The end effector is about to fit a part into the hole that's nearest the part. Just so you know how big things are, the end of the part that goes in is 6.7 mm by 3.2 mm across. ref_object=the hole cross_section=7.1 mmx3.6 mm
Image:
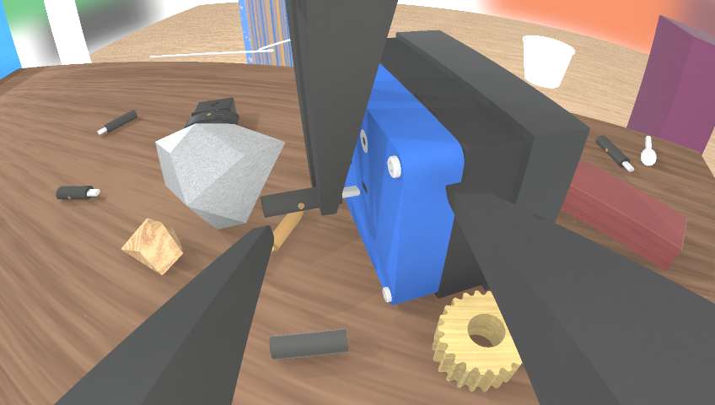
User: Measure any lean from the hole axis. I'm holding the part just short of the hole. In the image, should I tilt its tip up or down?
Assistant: Up
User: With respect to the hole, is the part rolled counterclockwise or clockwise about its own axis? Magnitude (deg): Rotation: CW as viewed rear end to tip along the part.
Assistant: Can't tell exactly from this view: probably between 10 deg counterclockwise and 42 deg counterclockwise. A closer look or another angle would help.
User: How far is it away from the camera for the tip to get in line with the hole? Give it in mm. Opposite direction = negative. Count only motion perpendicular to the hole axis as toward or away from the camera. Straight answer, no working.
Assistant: -6.4
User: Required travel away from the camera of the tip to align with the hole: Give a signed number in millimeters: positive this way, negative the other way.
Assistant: -6.4
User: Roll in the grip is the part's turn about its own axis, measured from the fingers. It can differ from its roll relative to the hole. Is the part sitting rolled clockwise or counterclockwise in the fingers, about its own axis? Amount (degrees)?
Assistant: Can't tell exactly from this view: somewhere between 12 deg clockwise and 20 deg counterclockwise. A closer look or another angle would help.
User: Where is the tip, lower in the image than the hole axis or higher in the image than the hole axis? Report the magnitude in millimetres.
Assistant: 0.6 mm lower
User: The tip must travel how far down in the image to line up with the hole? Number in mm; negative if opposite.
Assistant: -0.6
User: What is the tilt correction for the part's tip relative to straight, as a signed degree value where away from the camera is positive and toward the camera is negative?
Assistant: -6°
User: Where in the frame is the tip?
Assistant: [357, 190]
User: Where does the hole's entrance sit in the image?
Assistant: [364, 187]
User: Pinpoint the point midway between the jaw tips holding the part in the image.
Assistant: [323, 200]
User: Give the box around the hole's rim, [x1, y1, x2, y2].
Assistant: [362, 181, 367, 193]
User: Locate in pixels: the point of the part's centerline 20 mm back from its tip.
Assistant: [314, 197]
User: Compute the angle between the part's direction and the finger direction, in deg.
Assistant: 90
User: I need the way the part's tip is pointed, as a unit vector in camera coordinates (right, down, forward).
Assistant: [0.93, -0.17, 0.31]
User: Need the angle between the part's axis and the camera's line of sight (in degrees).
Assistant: 71
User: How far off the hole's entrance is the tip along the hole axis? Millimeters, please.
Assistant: 2.1 mm
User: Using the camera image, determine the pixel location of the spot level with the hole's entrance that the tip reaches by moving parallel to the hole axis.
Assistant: [361, 189]
